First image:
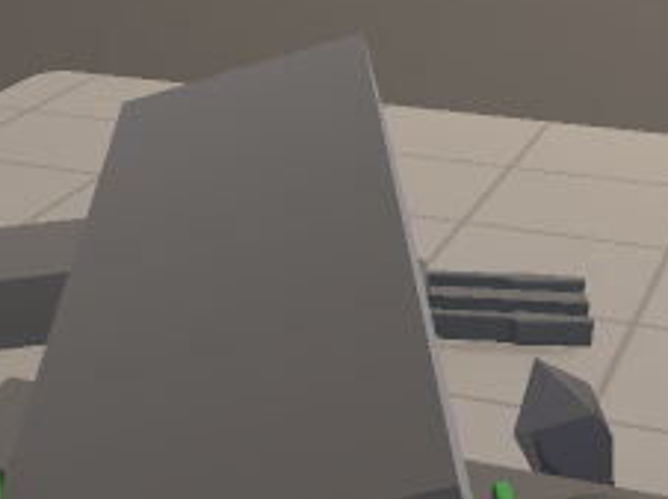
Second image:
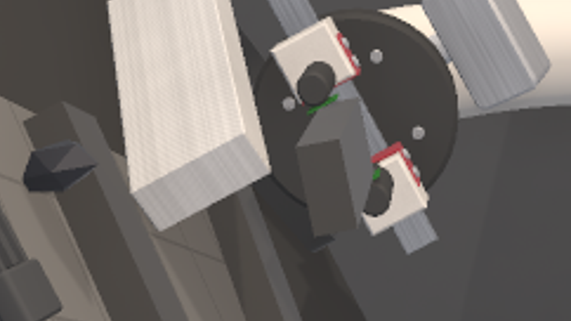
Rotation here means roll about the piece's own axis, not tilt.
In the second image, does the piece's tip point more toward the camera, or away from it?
Toward
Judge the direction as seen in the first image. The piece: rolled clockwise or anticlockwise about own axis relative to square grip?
Anticlockwise
